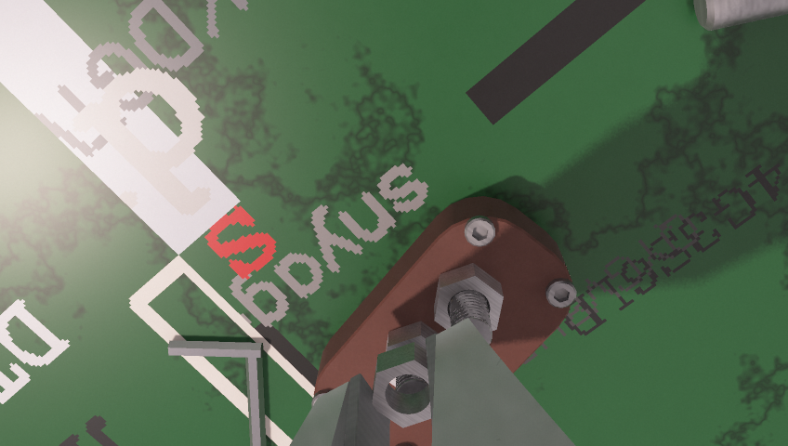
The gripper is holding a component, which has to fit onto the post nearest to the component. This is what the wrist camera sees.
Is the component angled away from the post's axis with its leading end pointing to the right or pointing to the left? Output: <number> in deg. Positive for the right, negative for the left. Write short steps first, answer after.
Leading end at (408, 374)
10 mm back along its center line: (408, 404)
If it were straight, that would be at (407, 403)
The difference has a component of 0.6 px to the right
At about 5.56 px/mm, that's 0.6 / 5.56 = 0.1 mm
Its back end leans asin(0.1 / 10) = 1° that way, so its leading end points to the left
So: -1
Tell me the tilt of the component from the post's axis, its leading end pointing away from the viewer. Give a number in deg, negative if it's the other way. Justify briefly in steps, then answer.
If it were straight, the component would be seen about 31° from end-on
It's seen about 32° from end-on
Its back end leans 32 - 31 = 1° away from the viewer, so its leading end points toward the viewer
So: -1
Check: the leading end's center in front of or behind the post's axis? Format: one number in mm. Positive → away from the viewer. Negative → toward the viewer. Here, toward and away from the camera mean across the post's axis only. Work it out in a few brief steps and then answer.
Leading end at (408, 374), post at (415, 397)
Gap along the axis ≈ 1.2 mm
Pushed straight on, it lands at (408, 371)
Its miss has a component of 25.7 px toward the viewer
Scale that way ≈ 4.49 px/mm
Offset = 25.7 / 4.49 = 5.7 mm
So: -5.7
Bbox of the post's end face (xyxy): [395, 380, 434, 414]
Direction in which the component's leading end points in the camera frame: [0.02, -0.37, 0.93]
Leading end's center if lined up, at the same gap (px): (414, 400)
